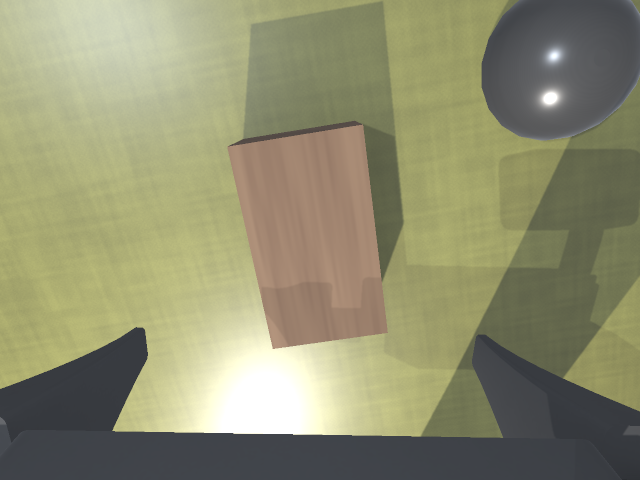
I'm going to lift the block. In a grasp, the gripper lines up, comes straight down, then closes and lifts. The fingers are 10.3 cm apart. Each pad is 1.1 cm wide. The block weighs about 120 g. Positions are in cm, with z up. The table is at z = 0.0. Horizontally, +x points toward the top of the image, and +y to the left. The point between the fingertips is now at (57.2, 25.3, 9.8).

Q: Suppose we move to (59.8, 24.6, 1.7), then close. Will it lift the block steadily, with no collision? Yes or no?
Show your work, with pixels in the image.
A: Open fingertips: (220, 200) and (433, 206)
Their height above the table: 1.7 cm
Way in: clear.
The fingers overlap it by 2.1 cm from their tips.
Width at the pads: 5.7 cm
Once gripped, the pads press on it about 5° from head-on.
Weight: about 120 g
Center of mass: (314, 234), 1.5 cm horizontally from the middle of where it's gripped
The pads can hold that.
Answer: Yes
